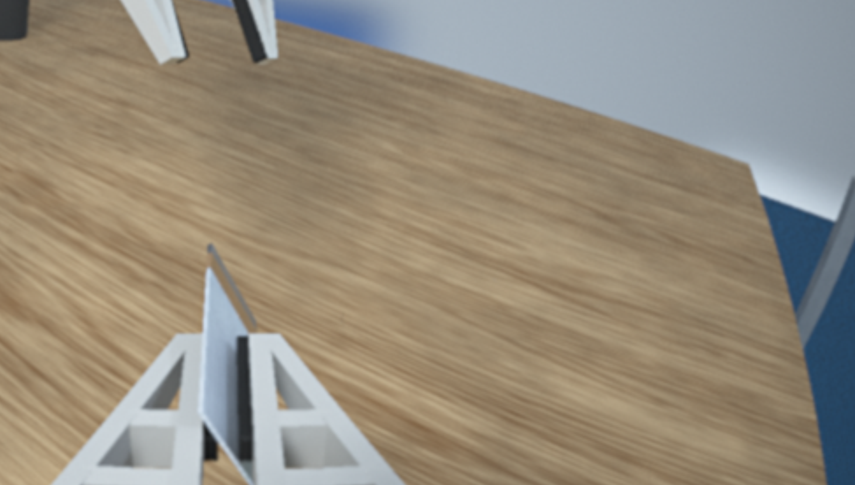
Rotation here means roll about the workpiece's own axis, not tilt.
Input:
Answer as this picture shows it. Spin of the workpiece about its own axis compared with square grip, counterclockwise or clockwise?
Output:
Counterclockwise
